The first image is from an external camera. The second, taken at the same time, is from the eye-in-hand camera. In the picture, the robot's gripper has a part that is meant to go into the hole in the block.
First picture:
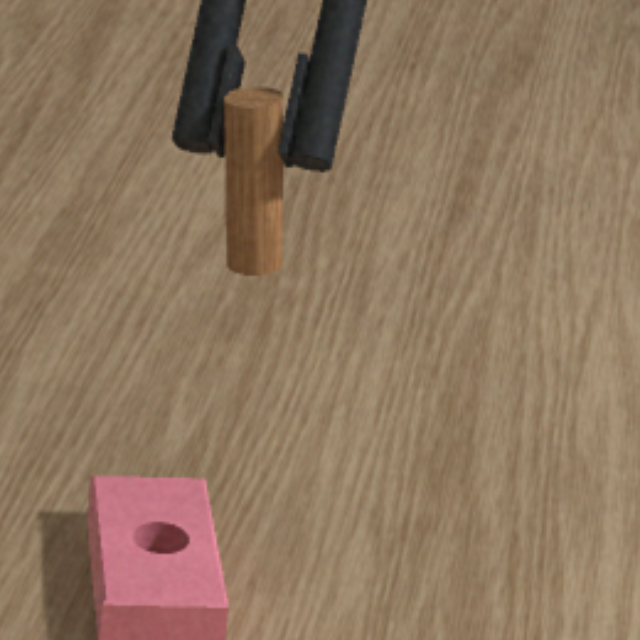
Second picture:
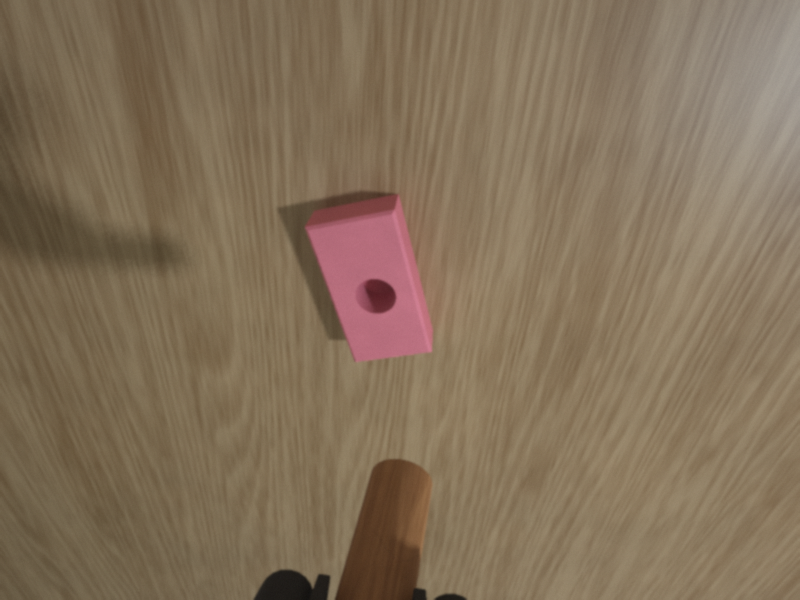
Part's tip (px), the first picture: x=254, y=263
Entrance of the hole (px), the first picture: x=161, y=537
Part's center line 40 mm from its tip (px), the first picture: x=253, y=116
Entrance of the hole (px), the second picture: x=375, y=296
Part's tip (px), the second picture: x=401, y=480
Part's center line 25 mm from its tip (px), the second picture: x=376, y=592
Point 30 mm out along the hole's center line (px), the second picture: x=364, y=345
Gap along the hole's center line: 84 mm
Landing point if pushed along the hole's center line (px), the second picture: x=420, y=287
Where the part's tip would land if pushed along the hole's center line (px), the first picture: x=224, y=538

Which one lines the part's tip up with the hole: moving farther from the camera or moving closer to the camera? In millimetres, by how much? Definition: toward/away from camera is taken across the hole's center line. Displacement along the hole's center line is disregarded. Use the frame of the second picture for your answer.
Farther, 7 mm

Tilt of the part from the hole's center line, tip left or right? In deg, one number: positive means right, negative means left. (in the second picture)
6

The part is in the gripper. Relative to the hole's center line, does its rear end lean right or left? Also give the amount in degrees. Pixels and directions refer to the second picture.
Left, 6°

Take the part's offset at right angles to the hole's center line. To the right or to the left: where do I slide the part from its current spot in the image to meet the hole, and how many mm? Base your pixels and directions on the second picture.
To the left, 16 mm

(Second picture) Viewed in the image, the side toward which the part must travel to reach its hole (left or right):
Left
